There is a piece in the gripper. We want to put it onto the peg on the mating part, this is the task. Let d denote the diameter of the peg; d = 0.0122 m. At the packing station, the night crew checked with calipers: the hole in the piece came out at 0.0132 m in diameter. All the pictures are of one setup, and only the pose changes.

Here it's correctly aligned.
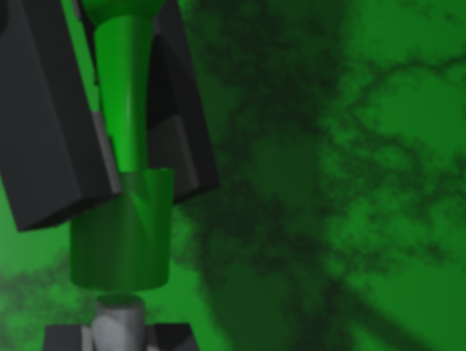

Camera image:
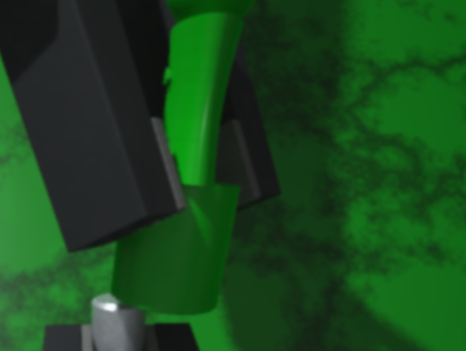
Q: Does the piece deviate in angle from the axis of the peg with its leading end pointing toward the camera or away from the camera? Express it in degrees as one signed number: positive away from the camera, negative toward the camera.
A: 0
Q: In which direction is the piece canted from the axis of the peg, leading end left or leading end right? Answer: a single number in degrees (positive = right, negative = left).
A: -6

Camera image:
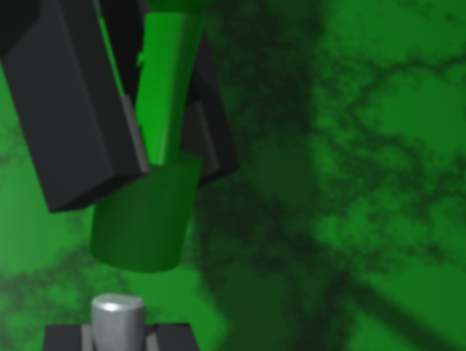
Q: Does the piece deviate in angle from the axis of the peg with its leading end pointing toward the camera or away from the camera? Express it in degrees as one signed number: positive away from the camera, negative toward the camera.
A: 10
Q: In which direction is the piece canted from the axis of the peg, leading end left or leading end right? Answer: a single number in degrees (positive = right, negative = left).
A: -8

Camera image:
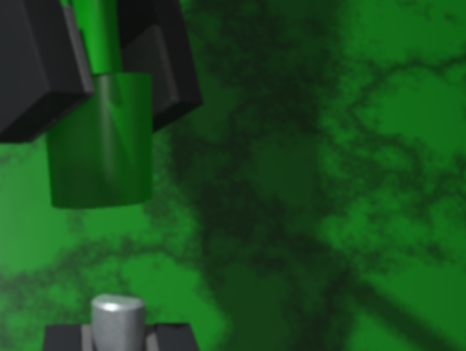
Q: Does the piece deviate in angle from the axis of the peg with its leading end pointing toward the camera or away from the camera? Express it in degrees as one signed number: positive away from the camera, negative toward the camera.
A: 1
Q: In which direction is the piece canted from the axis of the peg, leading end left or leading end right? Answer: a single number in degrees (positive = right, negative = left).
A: 3

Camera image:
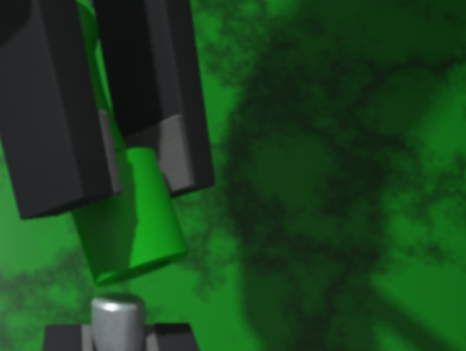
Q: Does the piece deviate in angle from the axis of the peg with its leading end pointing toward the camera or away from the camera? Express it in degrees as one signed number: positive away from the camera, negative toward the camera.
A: -19
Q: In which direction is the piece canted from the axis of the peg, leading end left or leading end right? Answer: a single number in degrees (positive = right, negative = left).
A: 20

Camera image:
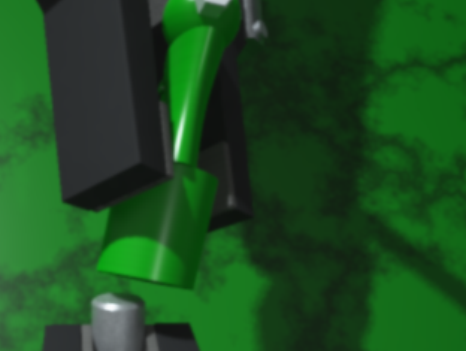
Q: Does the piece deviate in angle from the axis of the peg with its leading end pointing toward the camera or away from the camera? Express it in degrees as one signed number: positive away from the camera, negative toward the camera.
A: -14
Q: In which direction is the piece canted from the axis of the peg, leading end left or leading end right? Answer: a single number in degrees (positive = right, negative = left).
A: -11

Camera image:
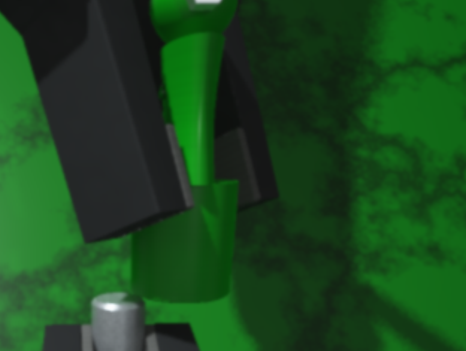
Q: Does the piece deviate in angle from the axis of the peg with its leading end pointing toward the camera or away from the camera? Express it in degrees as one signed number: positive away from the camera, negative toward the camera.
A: 0
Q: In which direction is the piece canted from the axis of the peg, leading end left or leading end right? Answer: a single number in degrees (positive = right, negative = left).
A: 0
